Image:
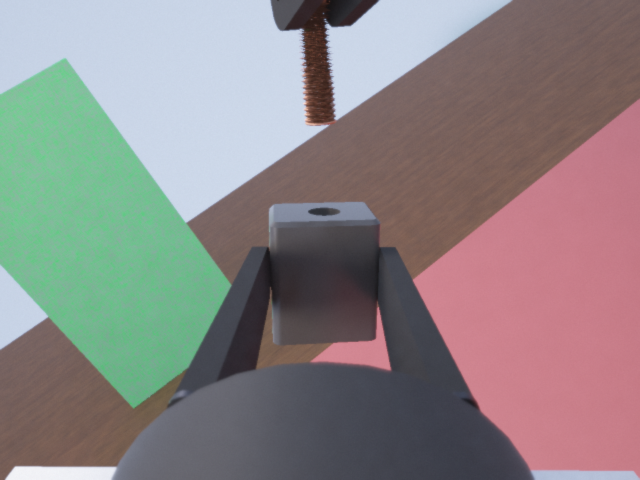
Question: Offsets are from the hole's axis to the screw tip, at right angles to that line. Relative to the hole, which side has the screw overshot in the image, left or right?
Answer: Left
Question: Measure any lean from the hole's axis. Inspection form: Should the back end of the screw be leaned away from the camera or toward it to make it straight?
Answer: The back end should be leaned 5° away from the camera.
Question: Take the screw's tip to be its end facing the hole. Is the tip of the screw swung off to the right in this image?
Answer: Yes.
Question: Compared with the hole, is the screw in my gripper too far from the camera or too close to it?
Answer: It's too far from the camera.
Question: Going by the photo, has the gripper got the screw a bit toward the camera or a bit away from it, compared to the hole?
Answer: A bit away from the camera, 3 mm.
